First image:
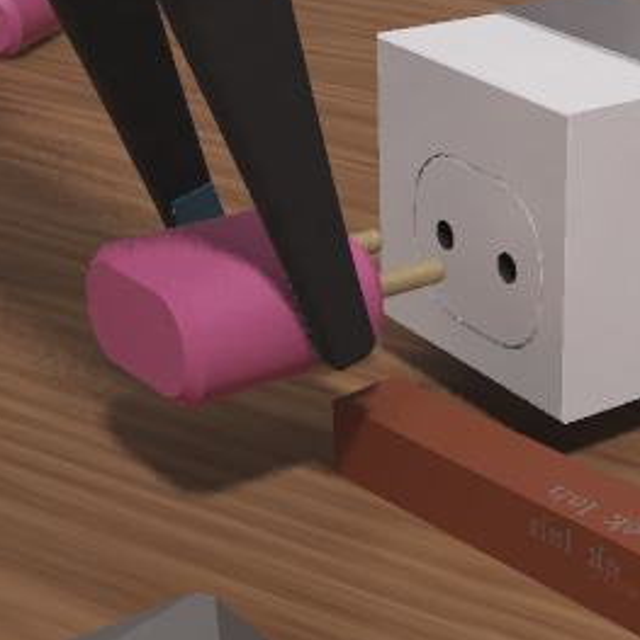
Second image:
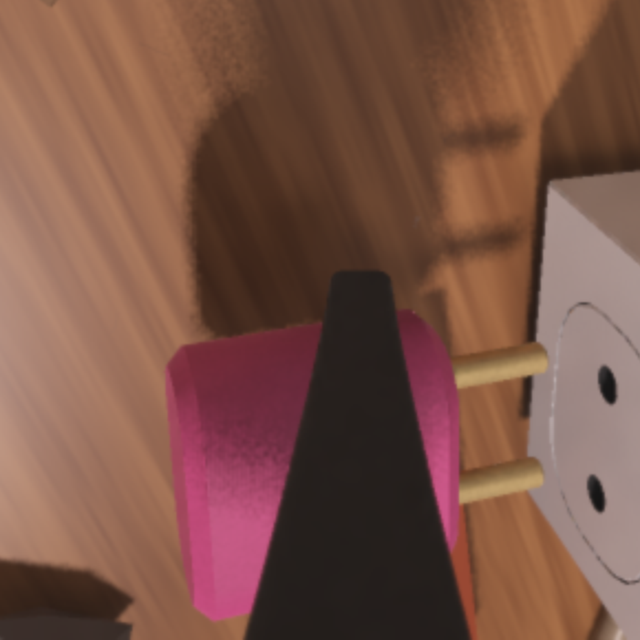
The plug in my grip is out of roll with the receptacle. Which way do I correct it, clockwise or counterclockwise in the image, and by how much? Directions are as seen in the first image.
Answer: Clockwise, by 2°.
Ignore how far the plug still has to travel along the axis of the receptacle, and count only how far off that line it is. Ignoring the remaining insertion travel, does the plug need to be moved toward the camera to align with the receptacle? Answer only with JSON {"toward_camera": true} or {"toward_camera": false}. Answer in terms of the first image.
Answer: {"toward_camera": true}
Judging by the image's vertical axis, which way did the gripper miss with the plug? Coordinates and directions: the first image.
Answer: Up
